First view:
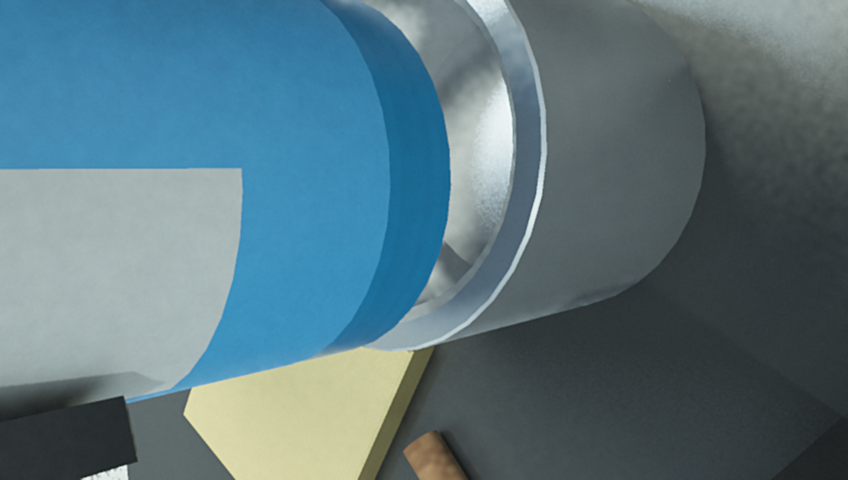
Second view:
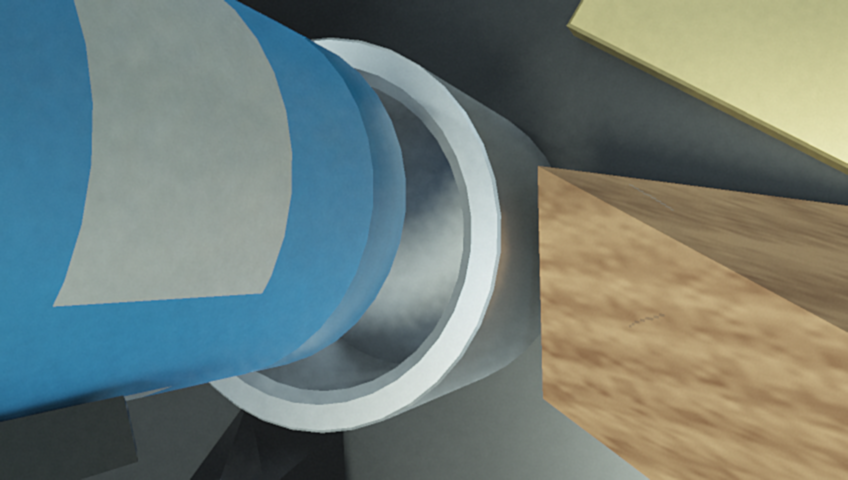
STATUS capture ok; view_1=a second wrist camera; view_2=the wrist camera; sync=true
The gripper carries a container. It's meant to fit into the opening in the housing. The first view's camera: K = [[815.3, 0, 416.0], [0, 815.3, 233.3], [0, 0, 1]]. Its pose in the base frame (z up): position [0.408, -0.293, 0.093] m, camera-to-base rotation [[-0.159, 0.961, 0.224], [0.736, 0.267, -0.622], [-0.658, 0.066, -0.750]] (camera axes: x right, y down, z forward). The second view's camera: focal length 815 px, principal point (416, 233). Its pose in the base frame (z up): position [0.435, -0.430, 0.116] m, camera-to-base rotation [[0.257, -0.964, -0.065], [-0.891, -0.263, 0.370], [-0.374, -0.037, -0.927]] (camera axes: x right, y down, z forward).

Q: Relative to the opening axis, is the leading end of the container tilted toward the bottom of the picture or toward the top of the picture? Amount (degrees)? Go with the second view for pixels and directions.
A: 0°
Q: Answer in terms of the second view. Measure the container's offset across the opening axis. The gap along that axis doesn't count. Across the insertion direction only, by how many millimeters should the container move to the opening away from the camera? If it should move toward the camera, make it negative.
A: -2.6 mm
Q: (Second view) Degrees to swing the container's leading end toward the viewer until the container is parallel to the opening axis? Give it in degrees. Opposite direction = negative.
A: 0
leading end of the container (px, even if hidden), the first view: (326, 176)
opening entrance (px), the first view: (367, 146)
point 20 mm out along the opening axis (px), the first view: (251, 144)
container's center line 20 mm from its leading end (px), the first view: (191, 177)
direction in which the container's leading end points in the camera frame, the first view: [0.66, -0.06, 0.75]
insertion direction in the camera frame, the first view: [0.66, -0.07, 0.75]
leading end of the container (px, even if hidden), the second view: (259, 200)
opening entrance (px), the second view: (310, 233)
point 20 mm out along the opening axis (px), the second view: (230, 227)
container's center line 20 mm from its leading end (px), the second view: (163, 188)
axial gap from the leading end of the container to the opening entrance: 10.1 mm
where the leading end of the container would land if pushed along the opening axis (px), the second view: (297, 205)
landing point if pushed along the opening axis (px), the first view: (380, 175)
